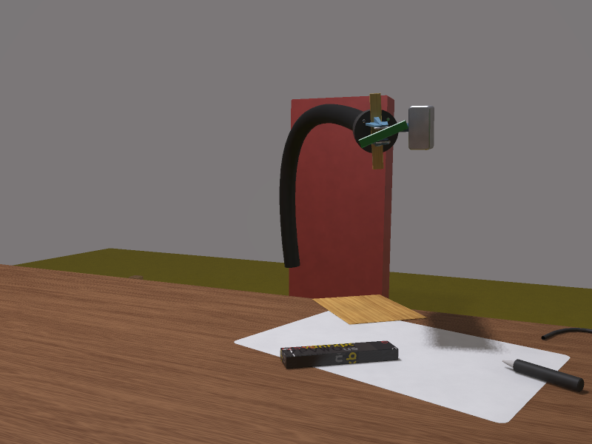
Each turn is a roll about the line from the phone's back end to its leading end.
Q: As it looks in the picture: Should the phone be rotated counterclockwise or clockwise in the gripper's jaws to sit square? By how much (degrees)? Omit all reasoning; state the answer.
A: 19.6 degrees clockwise

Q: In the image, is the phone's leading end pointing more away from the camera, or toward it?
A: Toward
